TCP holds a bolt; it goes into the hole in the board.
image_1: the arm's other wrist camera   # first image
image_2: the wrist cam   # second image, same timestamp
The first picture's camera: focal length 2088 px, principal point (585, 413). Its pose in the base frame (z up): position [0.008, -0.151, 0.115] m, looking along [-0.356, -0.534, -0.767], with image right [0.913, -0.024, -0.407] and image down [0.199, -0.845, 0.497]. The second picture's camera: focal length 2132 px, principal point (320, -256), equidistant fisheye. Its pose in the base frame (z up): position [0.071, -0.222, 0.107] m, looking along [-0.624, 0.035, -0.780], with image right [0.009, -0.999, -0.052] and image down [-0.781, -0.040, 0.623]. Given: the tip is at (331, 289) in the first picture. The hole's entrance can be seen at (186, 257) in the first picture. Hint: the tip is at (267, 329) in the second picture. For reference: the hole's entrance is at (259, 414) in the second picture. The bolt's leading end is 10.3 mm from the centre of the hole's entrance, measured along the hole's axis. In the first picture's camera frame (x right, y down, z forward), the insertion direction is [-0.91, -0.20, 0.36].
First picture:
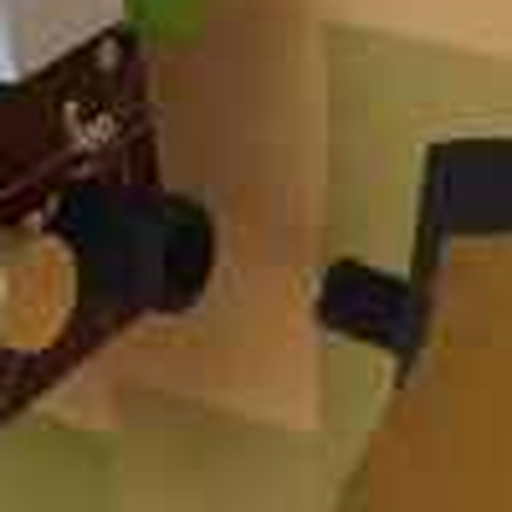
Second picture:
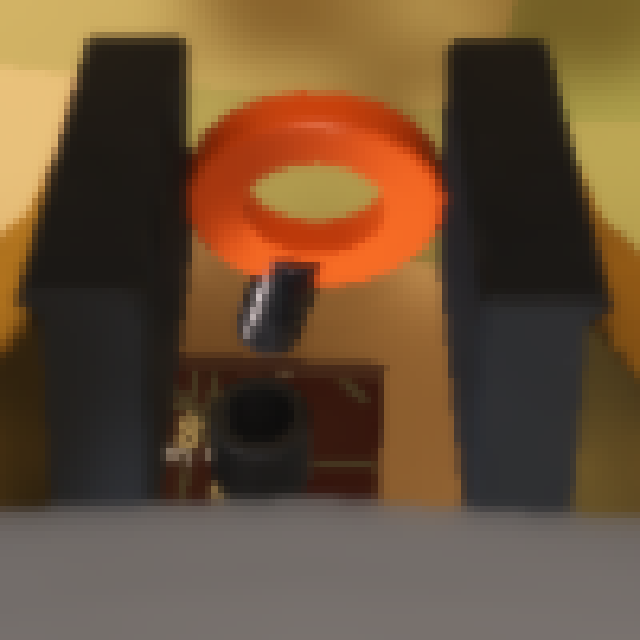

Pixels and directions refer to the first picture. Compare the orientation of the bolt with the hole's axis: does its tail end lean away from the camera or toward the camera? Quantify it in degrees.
away, 7°
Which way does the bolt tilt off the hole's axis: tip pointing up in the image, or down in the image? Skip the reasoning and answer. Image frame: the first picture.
up
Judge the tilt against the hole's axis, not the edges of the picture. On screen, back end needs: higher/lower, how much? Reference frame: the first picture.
Higher, 10°
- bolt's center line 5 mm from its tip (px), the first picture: (400, 316)
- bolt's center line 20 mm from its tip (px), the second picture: (327, 157)
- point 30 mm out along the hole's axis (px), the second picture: (254, 164)
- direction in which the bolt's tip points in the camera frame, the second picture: [-0.22, 0.77, 0.61]
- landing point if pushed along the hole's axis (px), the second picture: (268, 407)
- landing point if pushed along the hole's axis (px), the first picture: (194, 261)
